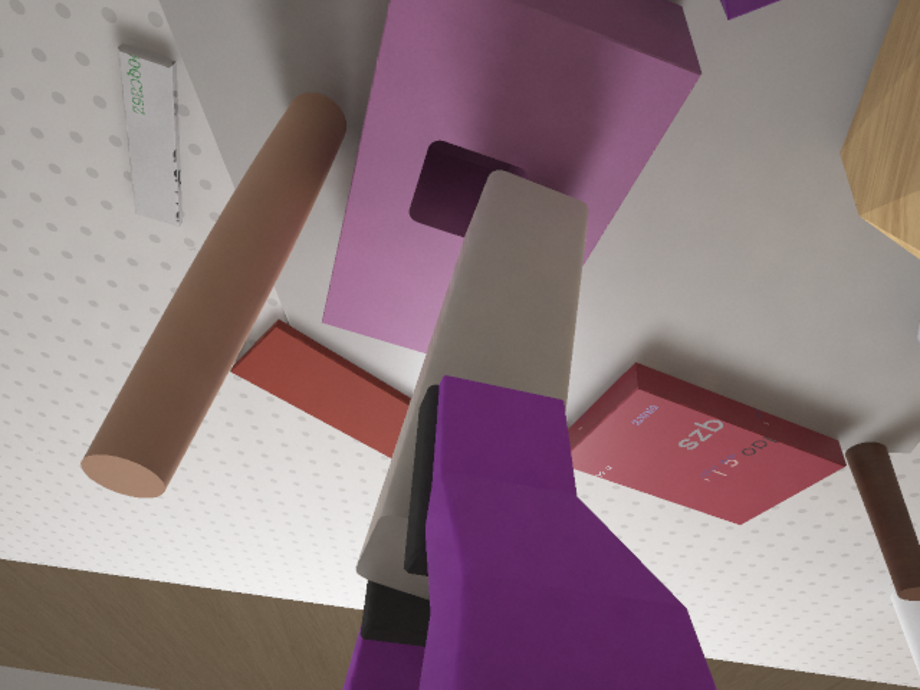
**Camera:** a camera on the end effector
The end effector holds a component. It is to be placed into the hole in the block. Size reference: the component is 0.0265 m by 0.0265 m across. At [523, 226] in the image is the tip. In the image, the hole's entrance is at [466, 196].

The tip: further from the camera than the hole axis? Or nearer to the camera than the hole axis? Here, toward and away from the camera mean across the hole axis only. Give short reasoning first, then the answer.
Tip at [523, 226], hole at [466, 196]
Gap along the axis ≈ 7.5 mm
Pushed straight in, it lands at [525, 209]
Its miss has a component of 5.1 px further from the camera
Scale that way ≈ 3.15 px/mm
Offset = 5.1 / 3.15 = 1.6 mm
Answer: Further
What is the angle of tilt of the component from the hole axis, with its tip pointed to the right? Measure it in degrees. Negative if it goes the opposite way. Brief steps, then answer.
Tip at [523, 226]
50 mm back along its center line: [491, 369]
If it were straight, that would be at [510, 374]
The difference has a component of 19.9 px to the left
At about 4.85 px/mm, that's 19.9 / 4.85 = 4.1 mm
Its back end leans asin(4.1 / 50) = 5° that way, so its tip points to the right
Answer: 5
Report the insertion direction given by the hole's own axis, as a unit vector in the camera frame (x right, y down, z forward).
[0.12, -0.73, 0.67]
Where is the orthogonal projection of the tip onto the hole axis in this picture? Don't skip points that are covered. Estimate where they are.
[463, 213]
